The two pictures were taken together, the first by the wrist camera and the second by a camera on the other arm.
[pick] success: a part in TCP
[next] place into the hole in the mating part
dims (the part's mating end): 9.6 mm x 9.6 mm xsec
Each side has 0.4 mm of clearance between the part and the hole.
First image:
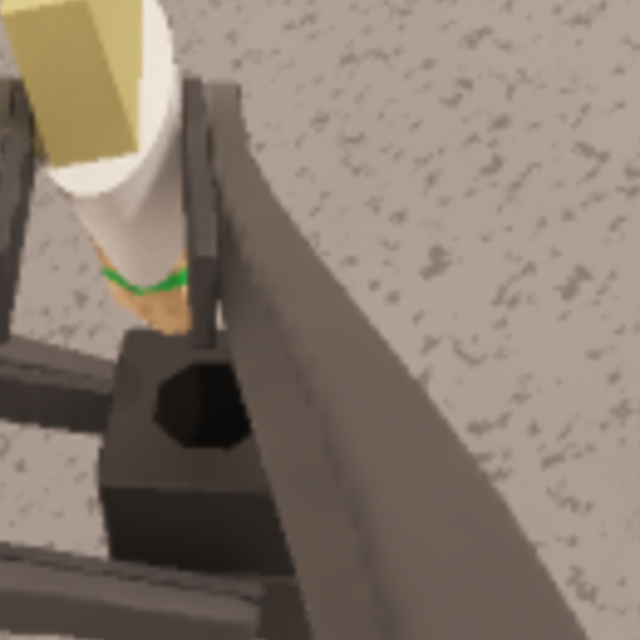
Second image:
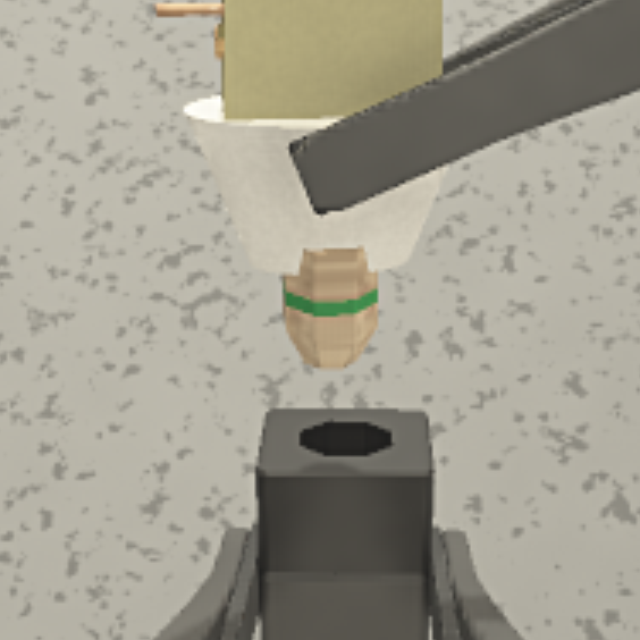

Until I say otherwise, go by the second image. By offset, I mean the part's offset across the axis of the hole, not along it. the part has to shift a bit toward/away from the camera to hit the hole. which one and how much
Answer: away, 2.3 mm
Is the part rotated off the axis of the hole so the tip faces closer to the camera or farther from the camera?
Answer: Farther
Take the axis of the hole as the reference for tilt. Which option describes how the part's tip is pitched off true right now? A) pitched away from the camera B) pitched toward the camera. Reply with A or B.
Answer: A
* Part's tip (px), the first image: (179, 309)
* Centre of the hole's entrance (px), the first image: (212, 404)
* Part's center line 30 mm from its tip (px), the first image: (90, 48)
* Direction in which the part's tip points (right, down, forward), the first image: [0.25, 0.76, 0.61]
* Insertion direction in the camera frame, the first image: [0.09, 0.77, 0.64]
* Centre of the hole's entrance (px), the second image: (345, 438)
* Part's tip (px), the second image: (329, 356)
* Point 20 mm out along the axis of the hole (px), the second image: (346, 263)
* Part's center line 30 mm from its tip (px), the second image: (330, 73)
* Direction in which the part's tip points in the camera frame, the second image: [-0.02, 0.81, 0.58]
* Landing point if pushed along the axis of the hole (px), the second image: (329, 446)
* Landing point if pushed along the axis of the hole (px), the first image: (189, 388)
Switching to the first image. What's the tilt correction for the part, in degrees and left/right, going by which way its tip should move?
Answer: 8.8° left
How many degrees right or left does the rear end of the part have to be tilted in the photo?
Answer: 8.8° right.
